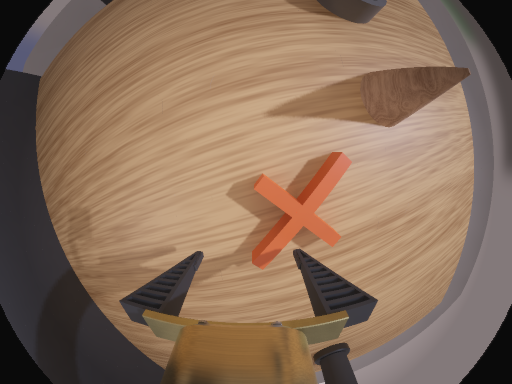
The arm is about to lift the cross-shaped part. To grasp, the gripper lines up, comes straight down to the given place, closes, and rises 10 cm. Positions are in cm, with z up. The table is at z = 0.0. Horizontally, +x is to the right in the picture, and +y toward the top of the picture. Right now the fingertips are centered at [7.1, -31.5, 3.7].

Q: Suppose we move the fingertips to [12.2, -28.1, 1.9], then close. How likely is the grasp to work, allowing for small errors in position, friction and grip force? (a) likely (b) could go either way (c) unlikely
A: a

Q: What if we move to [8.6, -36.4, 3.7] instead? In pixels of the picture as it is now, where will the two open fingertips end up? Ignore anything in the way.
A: [224, 291] and [302, 288]

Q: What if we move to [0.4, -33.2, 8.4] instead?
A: [128, 286] and [214, 301]
